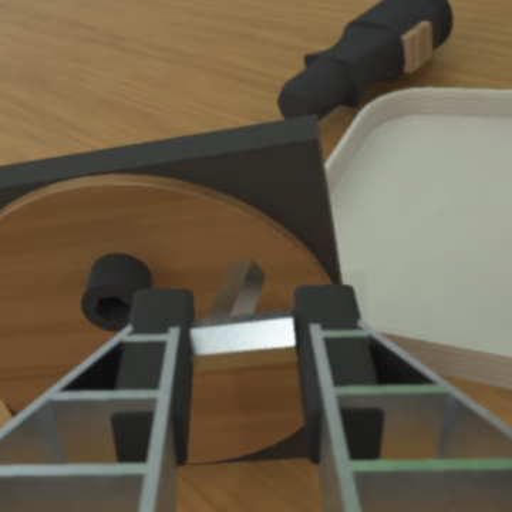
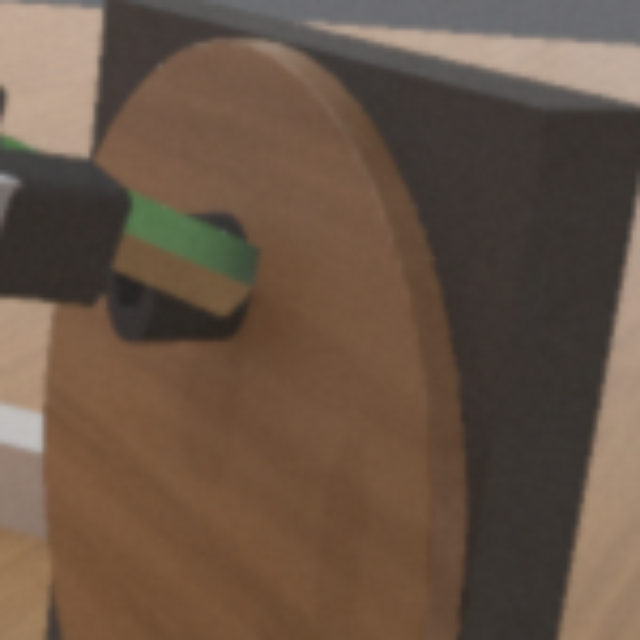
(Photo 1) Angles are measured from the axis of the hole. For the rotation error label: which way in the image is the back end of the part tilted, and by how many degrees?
Left, 8°

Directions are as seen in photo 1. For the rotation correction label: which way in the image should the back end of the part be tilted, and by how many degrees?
Right, 8°

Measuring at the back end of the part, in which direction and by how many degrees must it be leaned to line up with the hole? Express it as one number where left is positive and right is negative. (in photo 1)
-8°

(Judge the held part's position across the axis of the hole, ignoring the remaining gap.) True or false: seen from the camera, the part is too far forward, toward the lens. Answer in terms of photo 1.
True

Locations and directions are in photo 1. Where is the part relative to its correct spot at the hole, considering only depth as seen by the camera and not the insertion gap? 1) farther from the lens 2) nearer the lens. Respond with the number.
2

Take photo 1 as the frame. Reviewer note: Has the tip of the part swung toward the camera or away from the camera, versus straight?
The tip has swung 22° away from the camera.

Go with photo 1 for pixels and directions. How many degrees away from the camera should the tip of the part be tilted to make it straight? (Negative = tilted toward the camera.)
-22°

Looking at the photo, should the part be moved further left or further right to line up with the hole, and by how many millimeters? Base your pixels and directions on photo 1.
Further left, 26.2 mm
